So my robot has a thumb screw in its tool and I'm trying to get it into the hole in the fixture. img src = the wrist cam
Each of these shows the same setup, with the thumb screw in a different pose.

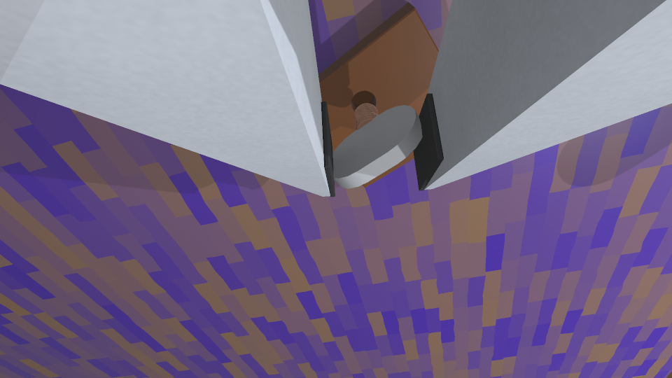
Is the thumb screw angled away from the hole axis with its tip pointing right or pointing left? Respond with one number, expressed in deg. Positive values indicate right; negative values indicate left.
0.0
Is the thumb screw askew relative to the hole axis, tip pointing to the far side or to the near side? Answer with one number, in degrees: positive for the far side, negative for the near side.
0.0
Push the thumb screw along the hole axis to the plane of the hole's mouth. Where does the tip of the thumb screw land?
(363, 103)

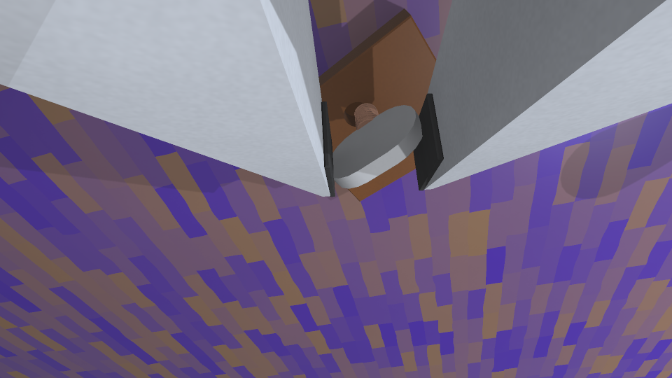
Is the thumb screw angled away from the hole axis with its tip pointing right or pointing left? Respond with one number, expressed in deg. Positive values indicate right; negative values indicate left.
0.0
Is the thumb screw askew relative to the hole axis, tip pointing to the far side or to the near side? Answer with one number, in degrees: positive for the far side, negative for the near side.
0.0
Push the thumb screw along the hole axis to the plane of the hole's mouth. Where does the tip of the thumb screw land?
(366, 113)

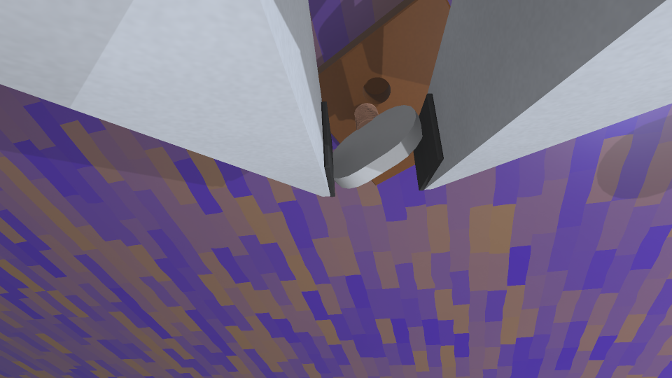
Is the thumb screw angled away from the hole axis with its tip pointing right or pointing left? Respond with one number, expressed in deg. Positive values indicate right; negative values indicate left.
-5.5
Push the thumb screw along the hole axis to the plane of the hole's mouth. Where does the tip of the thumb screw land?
(366, 112)

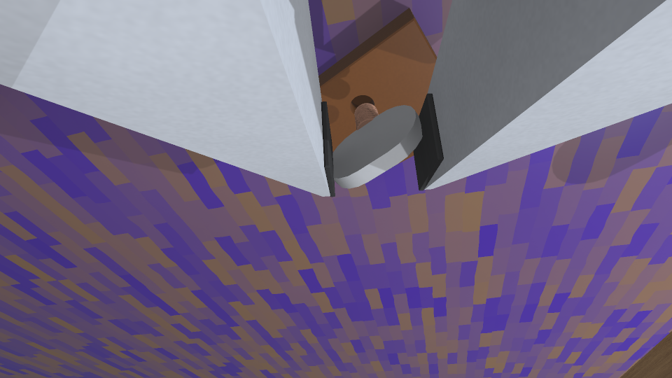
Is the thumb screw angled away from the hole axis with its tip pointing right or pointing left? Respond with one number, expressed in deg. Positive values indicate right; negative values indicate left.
-2.8
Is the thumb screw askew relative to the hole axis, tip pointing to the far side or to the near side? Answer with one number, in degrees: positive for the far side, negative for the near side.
6.0
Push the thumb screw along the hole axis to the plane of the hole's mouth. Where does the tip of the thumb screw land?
(364, 97)

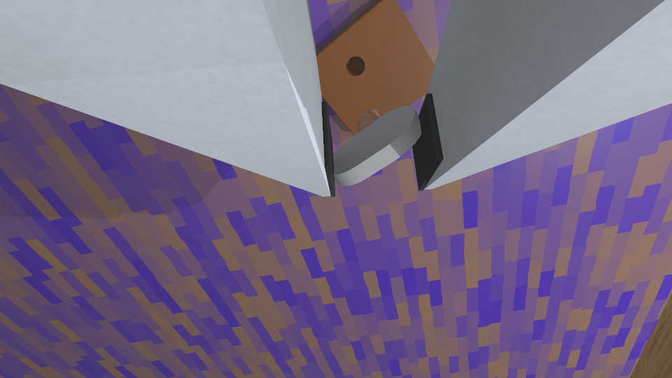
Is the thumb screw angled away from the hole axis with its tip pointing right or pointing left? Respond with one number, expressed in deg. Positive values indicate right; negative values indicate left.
2.4
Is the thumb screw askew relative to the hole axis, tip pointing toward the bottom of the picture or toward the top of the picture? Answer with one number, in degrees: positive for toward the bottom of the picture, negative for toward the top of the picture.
1.8
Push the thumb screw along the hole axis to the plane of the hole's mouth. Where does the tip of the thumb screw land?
(357, 75)

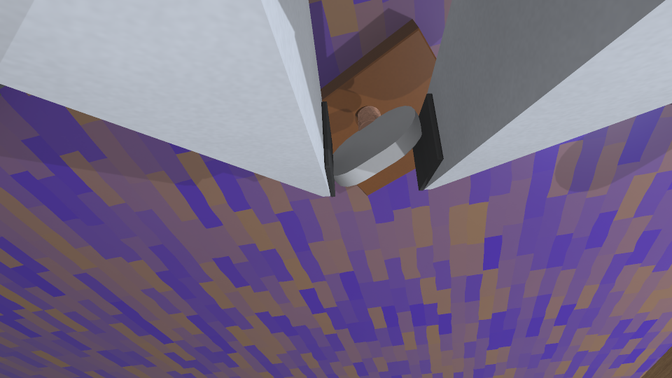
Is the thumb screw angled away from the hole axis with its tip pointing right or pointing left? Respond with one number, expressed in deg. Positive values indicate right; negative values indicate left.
1.7
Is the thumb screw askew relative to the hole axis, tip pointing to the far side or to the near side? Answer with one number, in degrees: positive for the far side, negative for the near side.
6.7
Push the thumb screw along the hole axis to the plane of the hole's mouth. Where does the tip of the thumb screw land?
(367, 107)

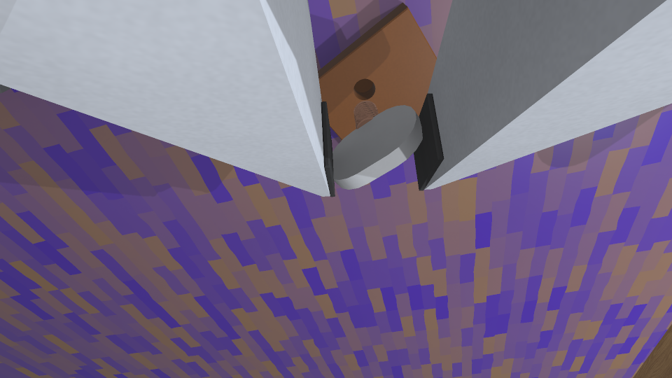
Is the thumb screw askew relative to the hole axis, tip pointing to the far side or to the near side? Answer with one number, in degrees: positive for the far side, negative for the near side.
-2.9
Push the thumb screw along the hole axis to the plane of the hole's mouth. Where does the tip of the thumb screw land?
(358, 79)

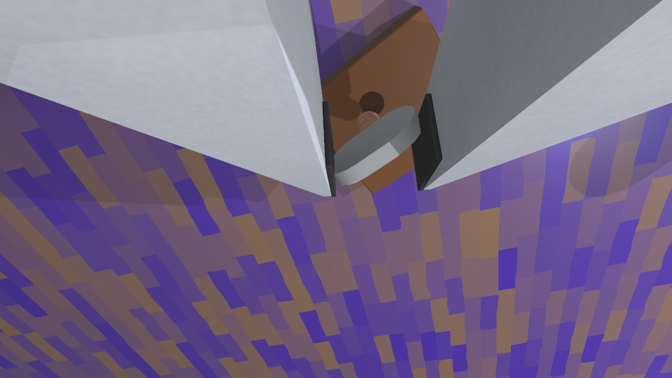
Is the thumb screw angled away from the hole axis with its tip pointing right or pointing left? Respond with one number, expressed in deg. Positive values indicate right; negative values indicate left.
1.2
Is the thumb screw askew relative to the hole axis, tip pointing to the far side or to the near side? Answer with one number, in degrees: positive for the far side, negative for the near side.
3.6
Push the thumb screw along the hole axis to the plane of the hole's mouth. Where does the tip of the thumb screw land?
(367, 115)
